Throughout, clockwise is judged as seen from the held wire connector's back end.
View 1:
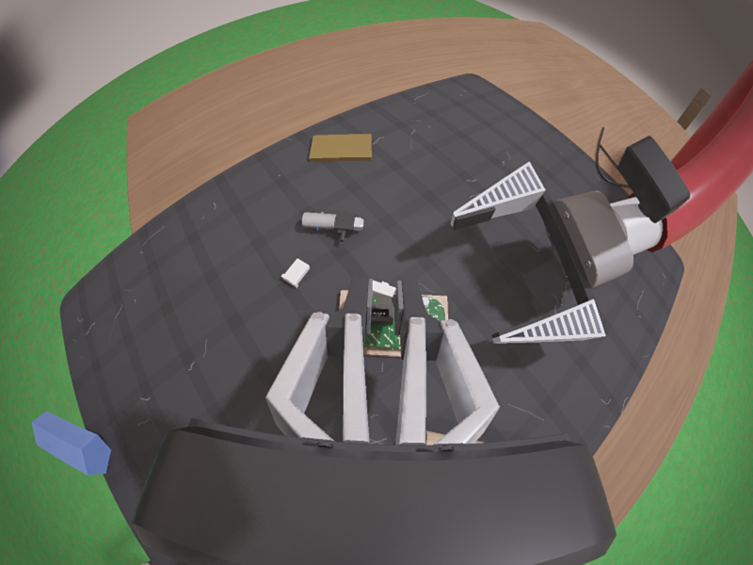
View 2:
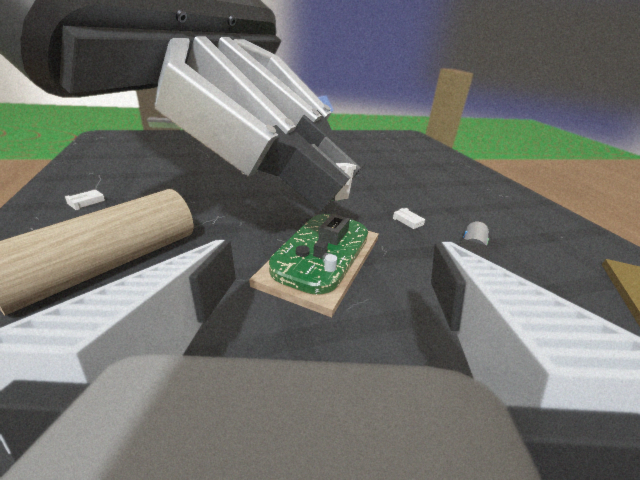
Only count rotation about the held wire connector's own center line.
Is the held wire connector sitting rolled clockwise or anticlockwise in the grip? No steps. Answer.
clockwise

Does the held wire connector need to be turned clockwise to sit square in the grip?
no
